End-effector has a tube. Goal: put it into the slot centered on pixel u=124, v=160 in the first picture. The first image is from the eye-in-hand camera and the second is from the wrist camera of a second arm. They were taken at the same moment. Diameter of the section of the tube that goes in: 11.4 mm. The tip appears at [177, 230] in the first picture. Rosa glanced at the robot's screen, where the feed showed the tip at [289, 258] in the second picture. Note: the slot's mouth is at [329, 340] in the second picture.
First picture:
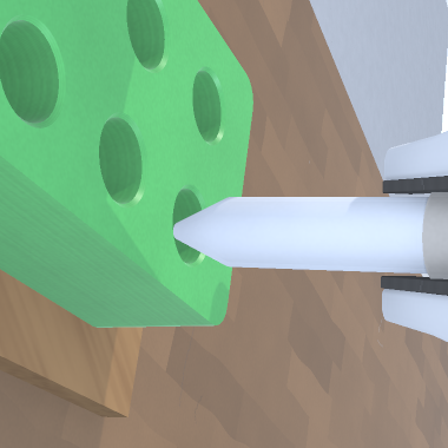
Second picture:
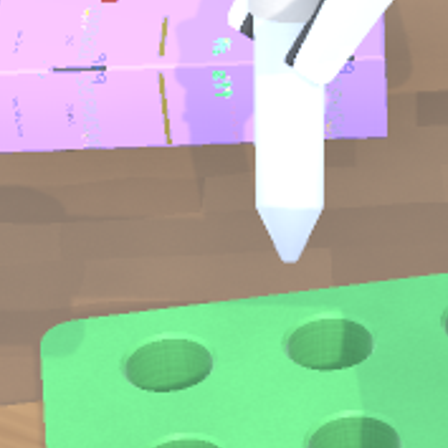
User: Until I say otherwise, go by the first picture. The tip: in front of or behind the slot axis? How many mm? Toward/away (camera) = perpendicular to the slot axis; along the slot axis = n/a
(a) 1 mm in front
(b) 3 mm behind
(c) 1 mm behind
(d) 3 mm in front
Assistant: a
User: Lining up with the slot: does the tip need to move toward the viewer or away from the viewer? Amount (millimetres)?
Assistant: Away, 1 mm
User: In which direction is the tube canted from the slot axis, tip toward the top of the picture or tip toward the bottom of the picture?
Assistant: Up
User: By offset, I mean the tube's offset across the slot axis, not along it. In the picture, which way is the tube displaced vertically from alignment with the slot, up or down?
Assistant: Down
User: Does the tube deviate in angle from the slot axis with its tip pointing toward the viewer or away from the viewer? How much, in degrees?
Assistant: Away, 7°
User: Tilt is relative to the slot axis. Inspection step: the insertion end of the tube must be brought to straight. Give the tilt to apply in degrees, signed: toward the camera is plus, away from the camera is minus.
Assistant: 7°
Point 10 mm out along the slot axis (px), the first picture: [177, 156]
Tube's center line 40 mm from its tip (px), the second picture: [289, 36]
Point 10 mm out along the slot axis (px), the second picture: [326, 292]
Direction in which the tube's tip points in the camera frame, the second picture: [-0.03, 0.84, 0.54]
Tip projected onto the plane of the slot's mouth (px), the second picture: [293, 304]
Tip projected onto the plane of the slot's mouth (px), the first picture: [126, 233]
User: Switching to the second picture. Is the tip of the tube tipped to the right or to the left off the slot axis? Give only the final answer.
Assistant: Left
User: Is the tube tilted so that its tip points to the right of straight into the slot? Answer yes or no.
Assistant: no
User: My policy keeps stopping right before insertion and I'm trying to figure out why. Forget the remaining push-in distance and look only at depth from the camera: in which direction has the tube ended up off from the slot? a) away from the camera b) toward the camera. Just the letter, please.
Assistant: a
